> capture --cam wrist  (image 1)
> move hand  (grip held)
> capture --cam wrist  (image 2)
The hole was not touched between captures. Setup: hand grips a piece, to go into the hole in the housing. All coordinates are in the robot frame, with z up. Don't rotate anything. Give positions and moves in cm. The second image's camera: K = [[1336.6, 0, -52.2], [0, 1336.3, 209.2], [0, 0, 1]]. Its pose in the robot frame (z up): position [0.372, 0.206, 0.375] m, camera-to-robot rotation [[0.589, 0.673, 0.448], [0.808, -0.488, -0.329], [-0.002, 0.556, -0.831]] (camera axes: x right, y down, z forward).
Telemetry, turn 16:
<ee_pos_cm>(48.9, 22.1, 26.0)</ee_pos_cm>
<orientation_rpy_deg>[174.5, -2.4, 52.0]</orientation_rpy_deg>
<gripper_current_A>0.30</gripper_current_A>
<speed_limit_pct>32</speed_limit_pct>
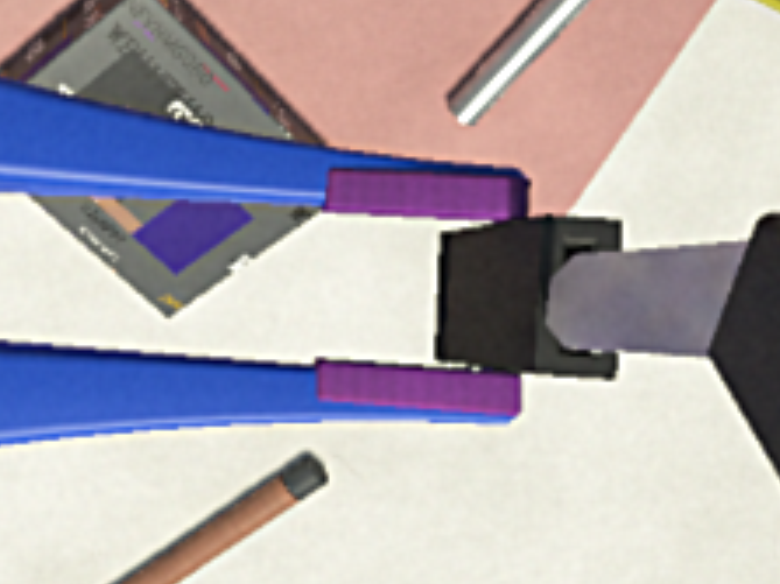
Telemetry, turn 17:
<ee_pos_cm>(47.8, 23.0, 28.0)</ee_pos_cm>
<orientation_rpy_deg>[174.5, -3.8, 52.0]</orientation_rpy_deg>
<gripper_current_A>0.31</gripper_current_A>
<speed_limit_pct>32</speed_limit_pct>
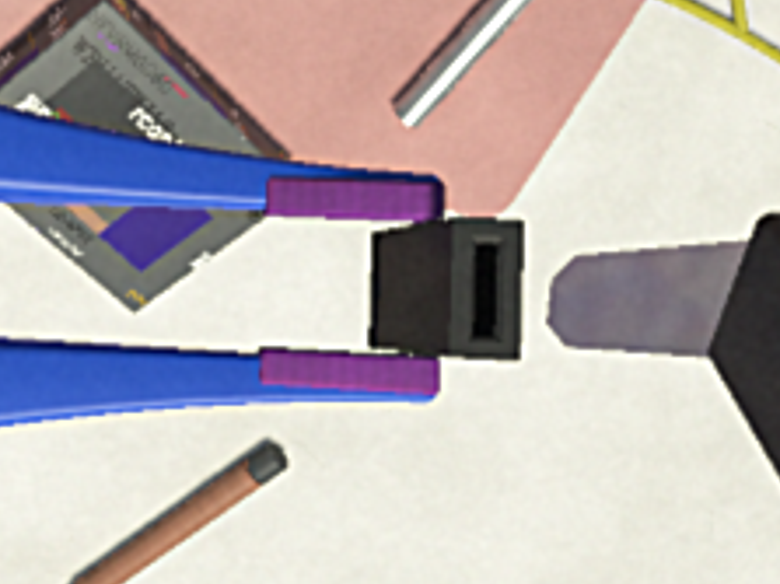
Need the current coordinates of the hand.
(47.8, 23.0, 28.0)

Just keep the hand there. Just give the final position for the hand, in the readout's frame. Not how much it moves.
(47.8, 23.0, 28.0)
